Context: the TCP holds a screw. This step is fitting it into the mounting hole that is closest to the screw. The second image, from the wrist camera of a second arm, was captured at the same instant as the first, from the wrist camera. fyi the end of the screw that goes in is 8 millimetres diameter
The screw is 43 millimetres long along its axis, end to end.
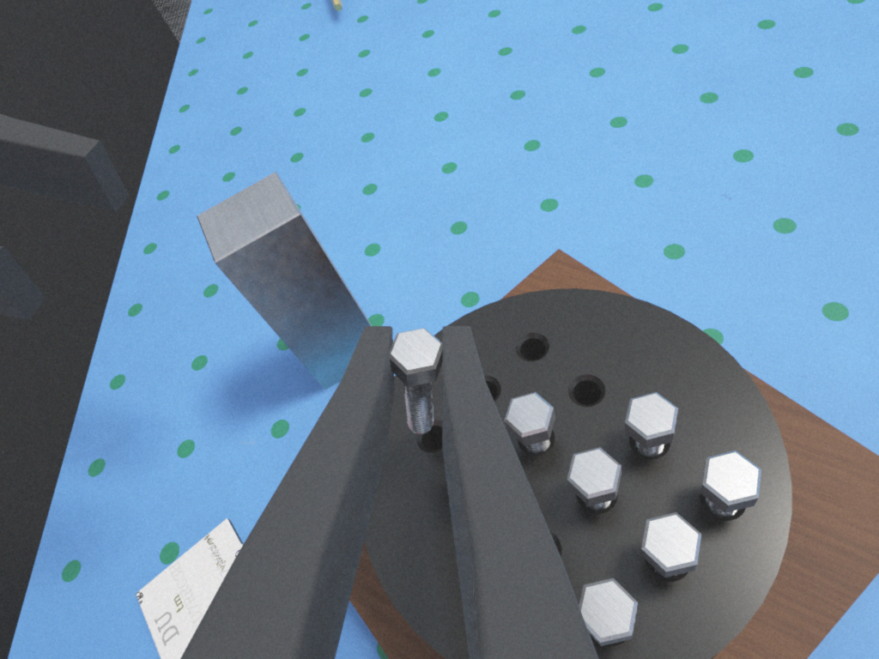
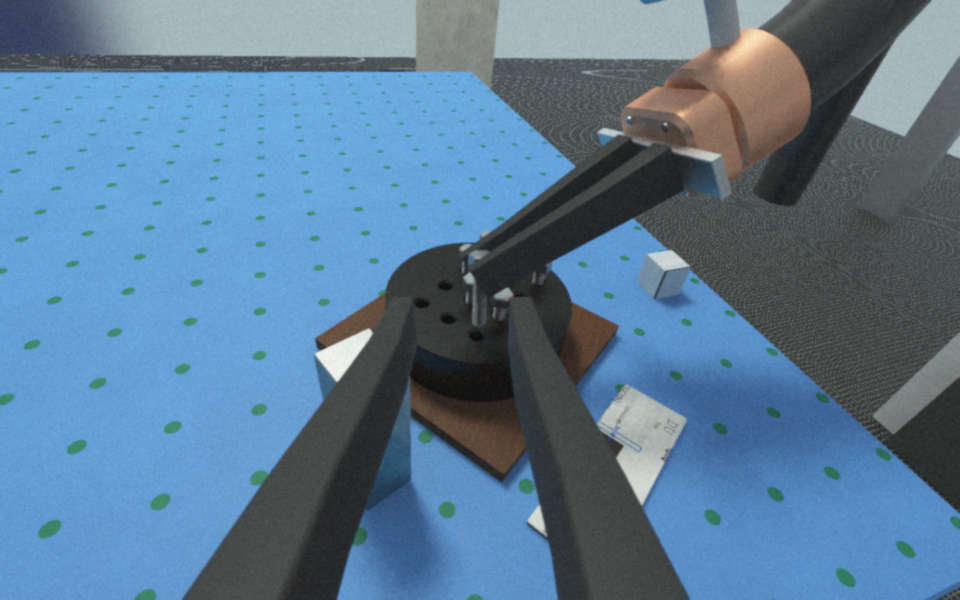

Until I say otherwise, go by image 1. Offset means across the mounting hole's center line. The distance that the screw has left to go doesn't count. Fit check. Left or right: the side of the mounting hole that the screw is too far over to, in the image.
Left
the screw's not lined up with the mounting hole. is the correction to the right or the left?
to the right
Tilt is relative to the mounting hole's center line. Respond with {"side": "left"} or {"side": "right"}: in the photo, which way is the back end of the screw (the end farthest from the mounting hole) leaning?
{"side": "right"}
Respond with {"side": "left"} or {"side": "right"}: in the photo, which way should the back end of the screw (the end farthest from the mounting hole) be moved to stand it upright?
{"side": "left"}
